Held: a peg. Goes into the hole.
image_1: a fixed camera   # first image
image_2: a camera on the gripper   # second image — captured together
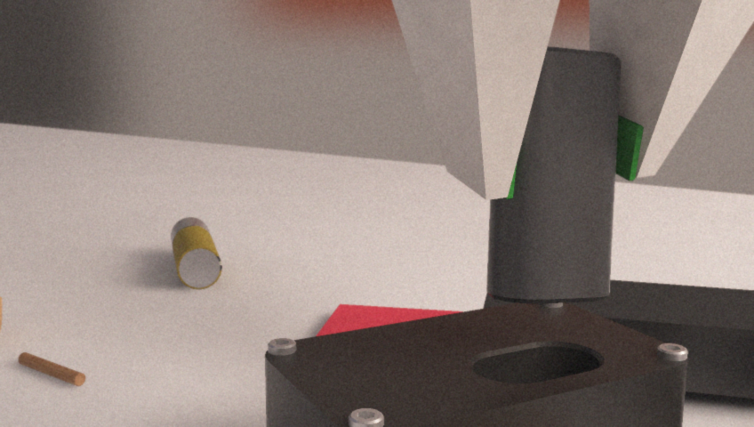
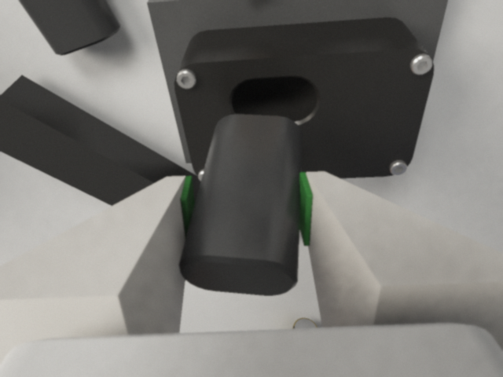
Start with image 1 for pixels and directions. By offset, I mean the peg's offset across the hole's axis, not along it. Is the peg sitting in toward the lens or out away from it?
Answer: out
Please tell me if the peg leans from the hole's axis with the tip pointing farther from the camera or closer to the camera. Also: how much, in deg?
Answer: 8° closer
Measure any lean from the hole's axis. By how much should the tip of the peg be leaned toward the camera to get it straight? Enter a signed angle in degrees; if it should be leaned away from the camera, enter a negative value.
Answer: -8°
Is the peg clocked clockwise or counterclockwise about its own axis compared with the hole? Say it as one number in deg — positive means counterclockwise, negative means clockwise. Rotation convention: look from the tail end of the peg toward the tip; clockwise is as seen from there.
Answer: -3
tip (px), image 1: (548, 297)
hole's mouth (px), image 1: (536, 360)
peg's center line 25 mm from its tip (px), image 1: (552, 193)
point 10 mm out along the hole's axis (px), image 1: (538, 320)
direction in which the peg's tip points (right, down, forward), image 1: [-0.03, 1.00, 0.06]
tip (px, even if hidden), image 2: (258, 133)
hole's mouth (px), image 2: (274, 102)
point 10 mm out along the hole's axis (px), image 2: (274, 116)
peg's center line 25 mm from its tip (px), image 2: (251, 184)
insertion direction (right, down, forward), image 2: [0.03, -0.67, 0.75]
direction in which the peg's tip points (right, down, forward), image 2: [0.11, -0.75, 0.66]
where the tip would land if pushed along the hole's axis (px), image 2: (259, 113)
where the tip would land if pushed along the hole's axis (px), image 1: (545, 351)
